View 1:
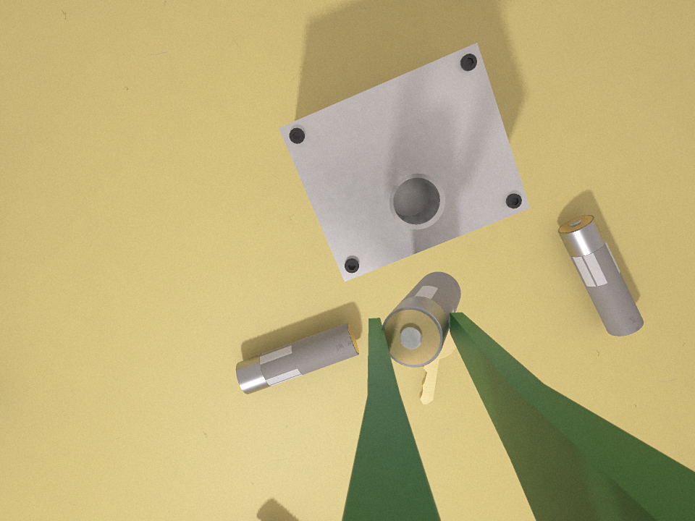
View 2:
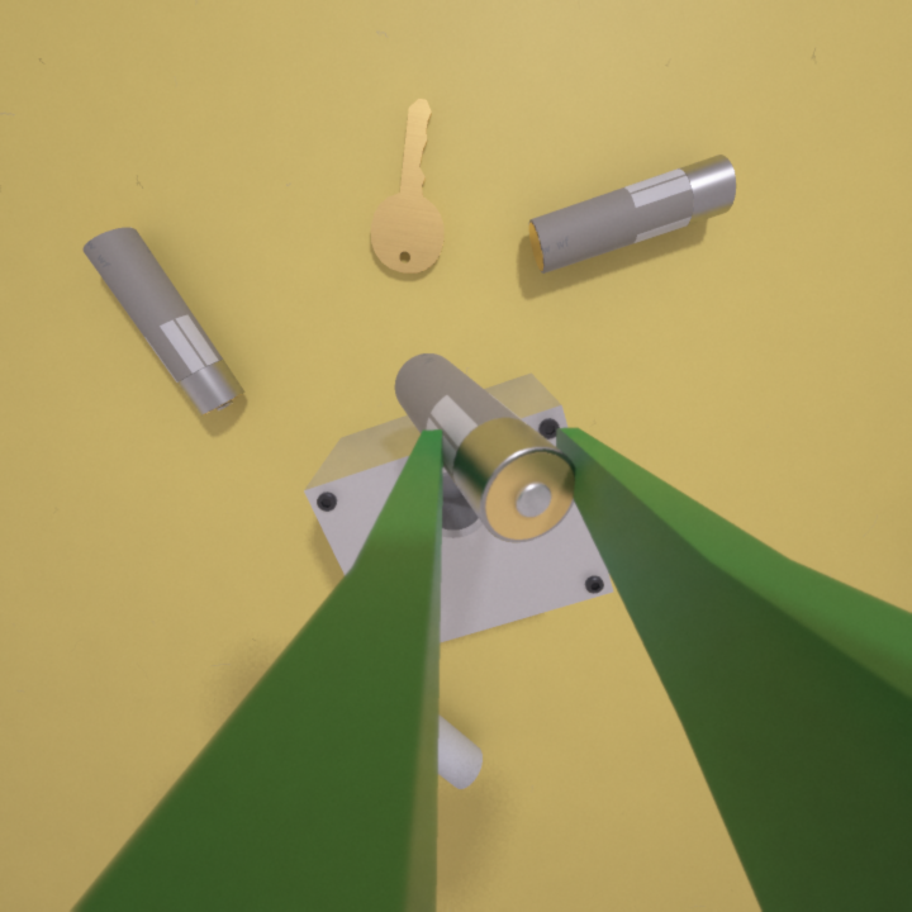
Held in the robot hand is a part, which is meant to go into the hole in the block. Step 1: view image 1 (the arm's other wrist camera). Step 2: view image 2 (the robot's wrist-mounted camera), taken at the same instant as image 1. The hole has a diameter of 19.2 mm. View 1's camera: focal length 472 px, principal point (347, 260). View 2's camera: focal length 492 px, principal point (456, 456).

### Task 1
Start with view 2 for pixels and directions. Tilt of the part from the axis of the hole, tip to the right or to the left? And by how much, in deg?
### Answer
left, 18°
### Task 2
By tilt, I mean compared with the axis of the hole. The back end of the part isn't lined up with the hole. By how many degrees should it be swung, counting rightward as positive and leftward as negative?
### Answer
-18°
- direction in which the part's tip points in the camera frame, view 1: [0.30, -0.13, 0.94]
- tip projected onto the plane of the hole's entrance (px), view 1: (437, 291)
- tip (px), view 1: (438, 293)
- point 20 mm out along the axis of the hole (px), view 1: (425, 208)
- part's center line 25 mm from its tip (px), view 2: (455, 415)
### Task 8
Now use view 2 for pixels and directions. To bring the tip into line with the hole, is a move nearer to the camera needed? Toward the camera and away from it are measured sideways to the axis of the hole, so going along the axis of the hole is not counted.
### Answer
no
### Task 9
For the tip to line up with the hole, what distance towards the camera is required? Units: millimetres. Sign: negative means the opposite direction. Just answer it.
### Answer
-38.0
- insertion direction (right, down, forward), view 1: [-0.01, -0.23, 0.97]
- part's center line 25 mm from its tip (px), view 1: (430, 306)
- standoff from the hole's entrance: 2.9 mm
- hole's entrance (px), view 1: (417, 201)
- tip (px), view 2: (426, 385)
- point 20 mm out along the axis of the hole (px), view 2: (454, 536)
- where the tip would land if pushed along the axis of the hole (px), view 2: (426, 383)
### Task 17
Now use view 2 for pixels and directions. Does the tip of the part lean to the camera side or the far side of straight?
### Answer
It leans to the camera side, by 6°.
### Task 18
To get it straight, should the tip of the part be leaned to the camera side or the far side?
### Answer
Lean it 6° to the far side.
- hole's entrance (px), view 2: (453, 505)
